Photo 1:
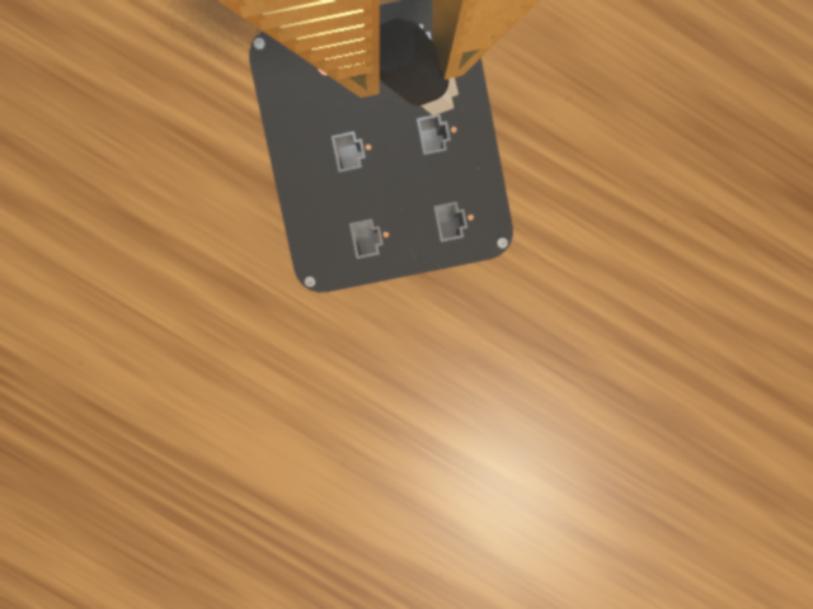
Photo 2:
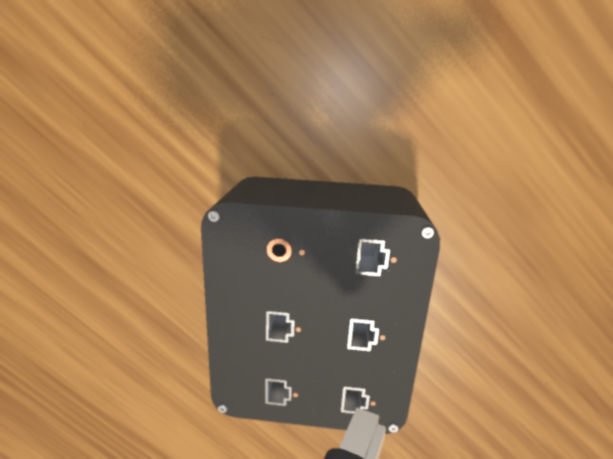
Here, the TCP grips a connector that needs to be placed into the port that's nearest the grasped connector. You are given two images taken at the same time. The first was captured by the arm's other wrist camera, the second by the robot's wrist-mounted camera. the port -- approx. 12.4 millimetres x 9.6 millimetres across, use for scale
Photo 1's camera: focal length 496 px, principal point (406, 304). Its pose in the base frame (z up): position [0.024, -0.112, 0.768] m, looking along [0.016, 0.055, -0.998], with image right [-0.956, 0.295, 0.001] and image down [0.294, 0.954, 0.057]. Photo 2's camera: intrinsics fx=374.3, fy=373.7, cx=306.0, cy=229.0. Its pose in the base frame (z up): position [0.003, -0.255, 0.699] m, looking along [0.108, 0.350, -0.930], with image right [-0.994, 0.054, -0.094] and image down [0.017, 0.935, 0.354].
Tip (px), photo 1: (439, 92)
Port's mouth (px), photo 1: (431, 134)
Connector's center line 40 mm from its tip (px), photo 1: (392, 45)
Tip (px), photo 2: (366, 425)
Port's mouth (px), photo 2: (360, 335)
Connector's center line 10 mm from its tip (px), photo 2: (356, 454)
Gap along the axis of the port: 43.4 mm
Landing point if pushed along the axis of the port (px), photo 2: (360, 334)
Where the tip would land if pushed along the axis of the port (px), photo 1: (431, 134)

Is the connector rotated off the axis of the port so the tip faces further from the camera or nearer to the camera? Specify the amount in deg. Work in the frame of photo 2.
Further, 2.4°

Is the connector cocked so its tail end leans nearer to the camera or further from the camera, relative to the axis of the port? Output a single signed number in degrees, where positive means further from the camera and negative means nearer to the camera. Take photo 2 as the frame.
-2.4

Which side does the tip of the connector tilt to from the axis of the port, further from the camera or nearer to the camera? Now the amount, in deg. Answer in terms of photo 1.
Further, 8.2°

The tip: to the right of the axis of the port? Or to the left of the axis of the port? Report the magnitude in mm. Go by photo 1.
0.0 mm
